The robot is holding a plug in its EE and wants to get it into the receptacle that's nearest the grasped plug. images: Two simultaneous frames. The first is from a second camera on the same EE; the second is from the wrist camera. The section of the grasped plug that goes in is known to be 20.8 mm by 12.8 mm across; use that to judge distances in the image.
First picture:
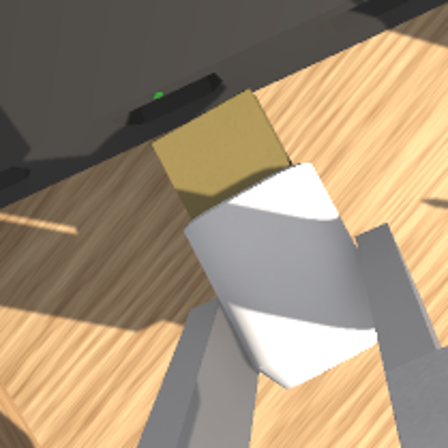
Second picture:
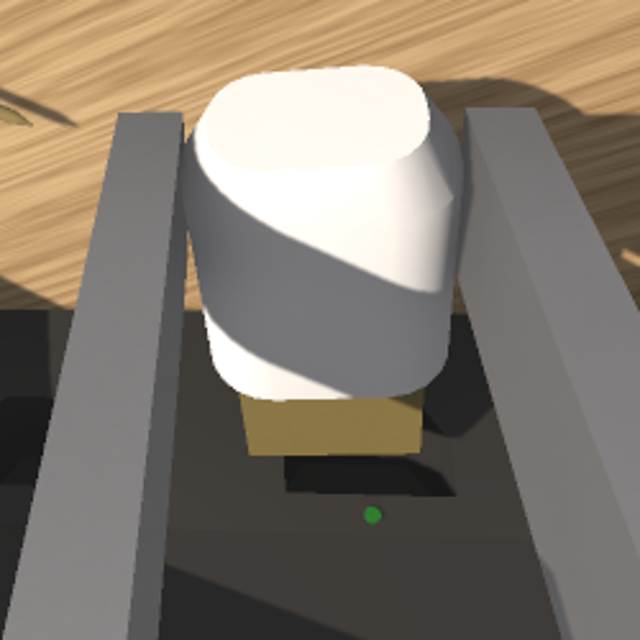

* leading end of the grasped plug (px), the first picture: (207, 119)
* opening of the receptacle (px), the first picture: (171, 102)
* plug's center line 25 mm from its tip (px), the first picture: (267, 234)
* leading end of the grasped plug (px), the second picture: (330, 410)
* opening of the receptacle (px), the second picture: (366, 447)
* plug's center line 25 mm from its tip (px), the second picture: (324, 291)
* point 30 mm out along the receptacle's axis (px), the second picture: (387, 308)
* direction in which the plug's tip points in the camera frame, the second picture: [0.16, 0.68, 0.71]
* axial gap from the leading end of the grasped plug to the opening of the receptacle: 0.56 cm
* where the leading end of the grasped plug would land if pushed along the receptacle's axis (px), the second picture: (328, 433)
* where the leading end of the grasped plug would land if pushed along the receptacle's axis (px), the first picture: (195, 93)

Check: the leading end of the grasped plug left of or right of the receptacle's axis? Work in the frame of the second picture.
left

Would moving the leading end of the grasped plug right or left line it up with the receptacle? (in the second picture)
right

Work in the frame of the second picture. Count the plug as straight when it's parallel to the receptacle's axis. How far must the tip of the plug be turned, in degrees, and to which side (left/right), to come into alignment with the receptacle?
4 degrees, left

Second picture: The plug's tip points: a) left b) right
b

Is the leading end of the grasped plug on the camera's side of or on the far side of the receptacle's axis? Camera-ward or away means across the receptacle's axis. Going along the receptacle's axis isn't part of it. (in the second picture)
far side

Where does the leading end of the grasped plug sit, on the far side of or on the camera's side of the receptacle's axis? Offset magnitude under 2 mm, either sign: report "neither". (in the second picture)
neither

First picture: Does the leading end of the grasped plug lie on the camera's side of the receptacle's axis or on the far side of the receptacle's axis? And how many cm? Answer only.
far side, 0.12 cm

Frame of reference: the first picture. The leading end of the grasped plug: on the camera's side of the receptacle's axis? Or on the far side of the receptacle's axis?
far side
